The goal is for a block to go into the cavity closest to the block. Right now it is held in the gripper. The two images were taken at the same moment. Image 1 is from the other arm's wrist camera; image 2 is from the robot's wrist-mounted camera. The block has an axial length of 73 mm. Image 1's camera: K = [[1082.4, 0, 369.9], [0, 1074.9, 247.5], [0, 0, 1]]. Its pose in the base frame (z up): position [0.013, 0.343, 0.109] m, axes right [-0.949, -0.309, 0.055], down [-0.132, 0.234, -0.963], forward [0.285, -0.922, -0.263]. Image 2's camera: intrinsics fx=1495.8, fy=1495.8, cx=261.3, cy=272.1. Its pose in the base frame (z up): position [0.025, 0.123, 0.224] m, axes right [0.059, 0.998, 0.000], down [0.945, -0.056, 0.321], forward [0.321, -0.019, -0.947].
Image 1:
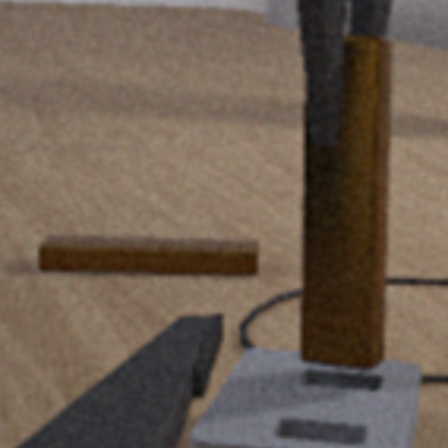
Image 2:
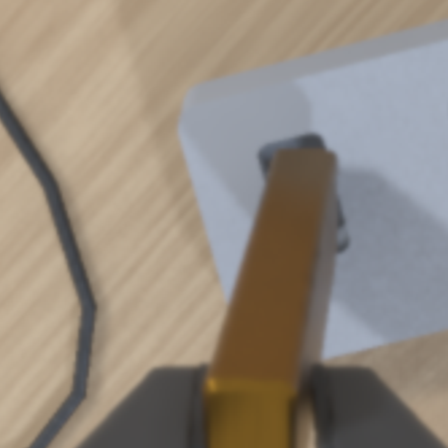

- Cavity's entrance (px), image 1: (341, 379)
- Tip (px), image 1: (341, 363)
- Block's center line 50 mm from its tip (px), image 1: (346, 142)
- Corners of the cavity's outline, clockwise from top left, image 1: (304, 367), (384, 375), (379, 391), (296, 383)
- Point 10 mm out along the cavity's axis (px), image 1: (343, 338)
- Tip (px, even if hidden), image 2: (305, 206)
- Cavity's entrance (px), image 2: (304, 199)
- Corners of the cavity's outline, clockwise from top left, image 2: (255, 146), (321, 129), (352, 250), (287, 266)
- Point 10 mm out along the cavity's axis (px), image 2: (306, 219)
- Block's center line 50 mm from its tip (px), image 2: (271, 362)
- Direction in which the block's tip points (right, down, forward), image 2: [0.10, -0.39, 0.92]
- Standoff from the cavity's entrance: 4 mm
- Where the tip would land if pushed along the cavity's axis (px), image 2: (304, 199)
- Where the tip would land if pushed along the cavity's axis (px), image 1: (341, 379)
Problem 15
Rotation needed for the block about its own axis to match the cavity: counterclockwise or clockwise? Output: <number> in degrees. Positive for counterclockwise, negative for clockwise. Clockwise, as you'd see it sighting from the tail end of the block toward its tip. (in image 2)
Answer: 15
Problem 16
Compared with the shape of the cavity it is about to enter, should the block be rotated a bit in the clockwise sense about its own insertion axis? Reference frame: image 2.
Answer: No
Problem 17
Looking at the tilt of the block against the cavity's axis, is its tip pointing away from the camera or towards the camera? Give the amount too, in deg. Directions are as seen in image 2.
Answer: Towards, 4°
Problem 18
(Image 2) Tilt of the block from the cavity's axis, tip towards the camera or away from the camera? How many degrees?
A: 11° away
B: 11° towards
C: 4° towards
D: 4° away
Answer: C
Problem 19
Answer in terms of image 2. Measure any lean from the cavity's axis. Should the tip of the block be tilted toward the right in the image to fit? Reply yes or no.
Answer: no
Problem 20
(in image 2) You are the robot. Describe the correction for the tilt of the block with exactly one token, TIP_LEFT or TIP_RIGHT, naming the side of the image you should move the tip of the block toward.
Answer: TIP_LEFT
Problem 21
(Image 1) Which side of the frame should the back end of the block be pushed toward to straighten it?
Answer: Right
